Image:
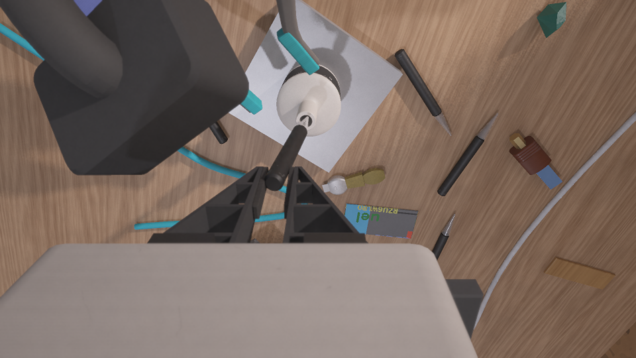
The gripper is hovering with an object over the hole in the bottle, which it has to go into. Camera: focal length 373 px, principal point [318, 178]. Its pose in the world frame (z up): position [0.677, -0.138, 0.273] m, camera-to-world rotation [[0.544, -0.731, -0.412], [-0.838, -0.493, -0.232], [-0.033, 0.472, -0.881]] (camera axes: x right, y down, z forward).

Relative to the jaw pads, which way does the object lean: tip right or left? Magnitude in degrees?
Right, 8 degrees

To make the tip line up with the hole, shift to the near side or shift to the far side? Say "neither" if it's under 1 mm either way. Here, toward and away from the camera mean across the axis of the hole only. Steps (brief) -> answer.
Tip at [307, 117], hole at [305, 121]
Gap along the axis ≈ 2.5 mm
Pushed straight in, it lands at [307, 116]
Its miss has a component of 5.4 px to the near side
Scale that way ≈ 1.62 px/mm
Offset = 5.4 / 1.62 = 3.3 mm
So: Far side

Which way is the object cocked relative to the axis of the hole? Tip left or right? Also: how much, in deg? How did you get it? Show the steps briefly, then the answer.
Tip at [307, 117]
50 mm back along its center line: [289, 152]
If it were straight, that would be at [301, 152]
The difference has a component of 11.9 px left
At about 2.17 px/mm, that's 11.9 / 2.17 = 5.5 mm
Its back end leans asin(5.5 / 50) = 6° that way, so its tip points right
So: Right, 6 degrees

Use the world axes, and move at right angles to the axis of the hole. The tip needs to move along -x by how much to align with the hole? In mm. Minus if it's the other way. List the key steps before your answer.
Move right ≈ -0.6 mm, along [0.38, -0.93, 0.00]
Move to the far side ≈ 3.3 mm, along [-0.93, -0.38, 0.00]
x: -0.6 × 0.38 + 3.3 × -0.93 = -3.3 mm
So: 3.3

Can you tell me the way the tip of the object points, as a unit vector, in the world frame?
[0.06, -0.09, -0.99]

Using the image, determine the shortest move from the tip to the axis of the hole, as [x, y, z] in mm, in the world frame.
[-3.3, -0.7, 0.0]

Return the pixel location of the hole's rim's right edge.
[312, 122]

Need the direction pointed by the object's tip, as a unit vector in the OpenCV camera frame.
[0.14, -0.47, 0.87]

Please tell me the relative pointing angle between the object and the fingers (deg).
8 degrees
